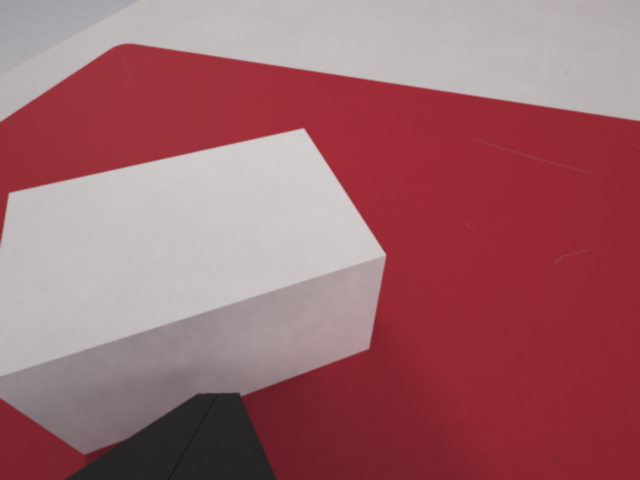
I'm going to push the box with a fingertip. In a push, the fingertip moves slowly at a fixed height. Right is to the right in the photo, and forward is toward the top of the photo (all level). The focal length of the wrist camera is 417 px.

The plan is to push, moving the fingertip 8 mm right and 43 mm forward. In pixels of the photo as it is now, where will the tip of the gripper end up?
(269, 271)

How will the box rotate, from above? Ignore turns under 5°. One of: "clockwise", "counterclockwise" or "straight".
counterclockwise
